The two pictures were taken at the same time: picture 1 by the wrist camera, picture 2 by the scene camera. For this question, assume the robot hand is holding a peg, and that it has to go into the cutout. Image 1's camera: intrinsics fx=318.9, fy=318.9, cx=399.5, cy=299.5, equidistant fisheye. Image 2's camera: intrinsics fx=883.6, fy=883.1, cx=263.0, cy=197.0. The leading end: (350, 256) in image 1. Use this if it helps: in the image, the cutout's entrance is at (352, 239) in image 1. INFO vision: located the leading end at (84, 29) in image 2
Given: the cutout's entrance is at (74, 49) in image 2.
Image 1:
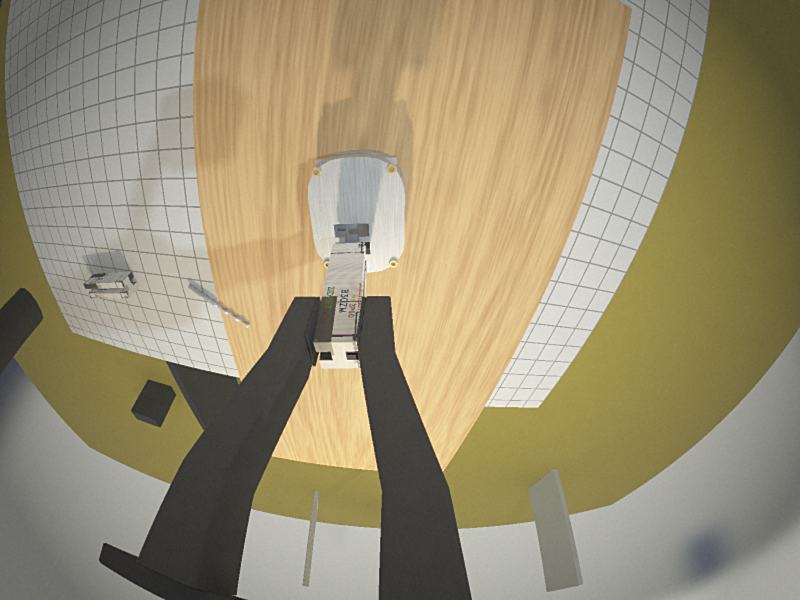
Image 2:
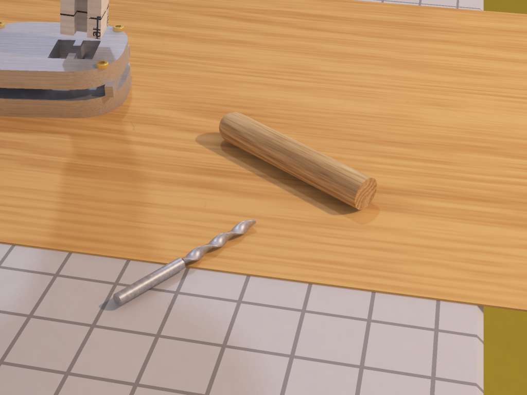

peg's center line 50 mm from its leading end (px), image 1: (340, 340)
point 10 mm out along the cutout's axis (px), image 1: (349, 249)
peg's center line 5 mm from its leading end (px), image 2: (84, 16)
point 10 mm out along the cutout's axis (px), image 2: (71, 24)
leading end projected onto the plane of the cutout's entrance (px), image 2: (86, 49)
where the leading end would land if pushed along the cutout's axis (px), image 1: (352, 248)

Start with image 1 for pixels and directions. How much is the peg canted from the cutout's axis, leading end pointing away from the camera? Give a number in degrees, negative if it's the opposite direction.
-5

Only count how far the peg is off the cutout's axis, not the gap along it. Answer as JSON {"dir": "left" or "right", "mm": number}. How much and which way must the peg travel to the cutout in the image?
{"dir": "left", "mm": 1}

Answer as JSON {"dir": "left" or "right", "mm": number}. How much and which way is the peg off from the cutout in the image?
{"dir": "right", "mm": 1}

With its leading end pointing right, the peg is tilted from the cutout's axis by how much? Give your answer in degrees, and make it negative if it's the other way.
-5

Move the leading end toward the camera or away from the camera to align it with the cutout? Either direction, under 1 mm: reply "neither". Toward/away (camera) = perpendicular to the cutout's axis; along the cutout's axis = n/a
toward

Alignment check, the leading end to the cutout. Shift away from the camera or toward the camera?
toward

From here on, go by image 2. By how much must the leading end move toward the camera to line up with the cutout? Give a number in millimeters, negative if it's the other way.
-1

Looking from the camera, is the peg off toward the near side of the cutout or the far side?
Near side
